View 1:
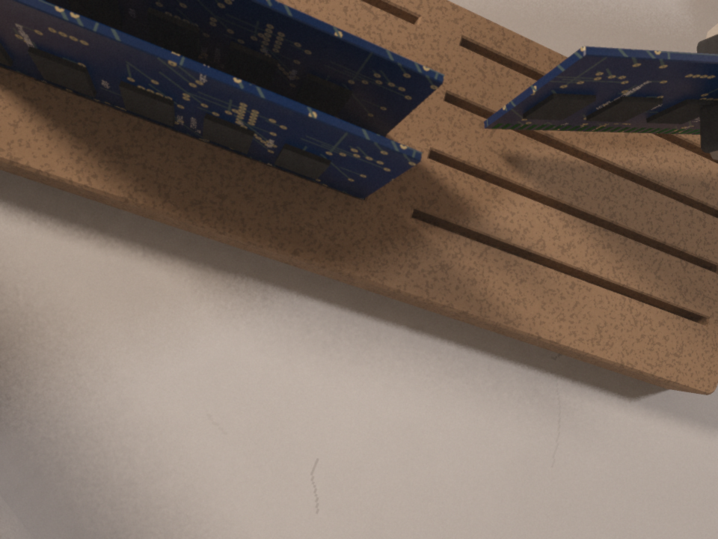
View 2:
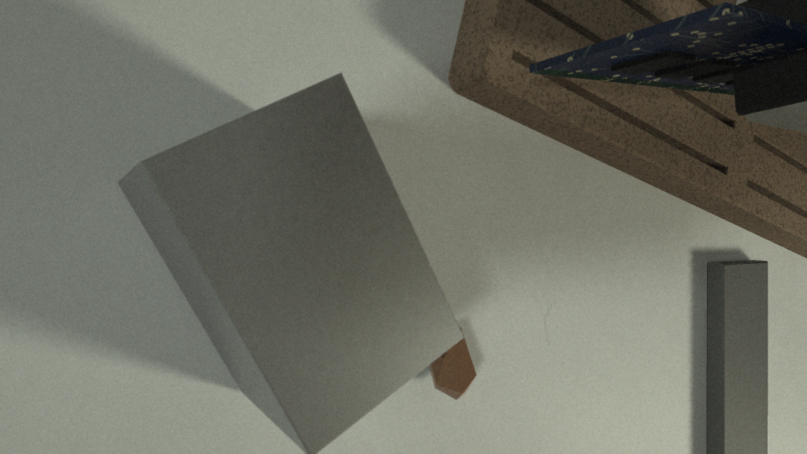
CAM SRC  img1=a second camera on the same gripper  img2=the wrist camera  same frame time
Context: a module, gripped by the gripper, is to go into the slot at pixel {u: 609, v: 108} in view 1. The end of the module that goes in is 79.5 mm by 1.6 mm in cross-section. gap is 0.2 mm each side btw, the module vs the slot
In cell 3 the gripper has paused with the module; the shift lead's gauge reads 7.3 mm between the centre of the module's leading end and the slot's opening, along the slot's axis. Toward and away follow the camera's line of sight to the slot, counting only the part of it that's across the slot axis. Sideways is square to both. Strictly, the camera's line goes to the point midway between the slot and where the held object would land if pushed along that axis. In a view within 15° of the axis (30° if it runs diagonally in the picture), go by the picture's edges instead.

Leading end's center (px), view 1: [646, 130]
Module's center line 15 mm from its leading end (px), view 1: [697, 107]
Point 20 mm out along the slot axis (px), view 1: [675, 76]
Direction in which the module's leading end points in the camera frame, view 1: [-0.21, 0.07, 0.97]
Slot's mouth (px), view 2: [635, 120]
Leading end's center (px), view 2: [650, 82]
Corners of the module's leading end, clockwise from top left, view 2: [535, 65], [733, 89], [734, 95], [535, 74]
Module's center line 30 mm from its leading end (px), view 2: [799, 48]
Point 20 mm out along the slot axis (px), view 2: [715, 105]
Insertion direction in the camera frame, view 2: [-0.51, 0.00, 0.86]
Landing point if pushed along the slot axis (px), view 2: [624, 89]
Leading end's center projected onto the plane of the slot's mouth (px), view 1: [624, 139]
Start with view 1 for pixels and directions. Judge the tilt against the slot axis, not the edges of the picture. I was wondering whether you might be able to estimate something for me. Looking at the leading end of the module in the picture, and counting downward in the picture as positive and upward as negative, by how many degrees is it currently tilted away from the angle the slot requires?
+2°
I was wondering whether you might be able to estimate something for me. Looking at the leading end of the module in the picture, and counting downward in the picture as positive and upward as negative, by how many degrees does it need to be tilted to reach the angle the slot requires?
-2°
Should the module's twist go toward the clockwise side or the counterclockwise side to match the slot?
clockwise
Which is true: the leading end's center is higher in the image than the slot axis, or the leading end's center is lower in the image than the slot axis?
Lower
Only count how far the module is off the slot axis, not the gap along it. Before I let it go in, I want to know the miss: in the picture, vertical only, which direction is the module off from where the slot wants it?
Down
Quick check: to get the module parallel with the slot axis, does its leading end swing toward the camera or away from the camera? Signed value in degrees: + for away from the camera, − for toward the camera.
-4
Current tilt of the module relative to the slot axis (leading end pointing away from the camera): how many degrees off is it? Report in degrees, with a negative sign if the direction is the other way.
+4
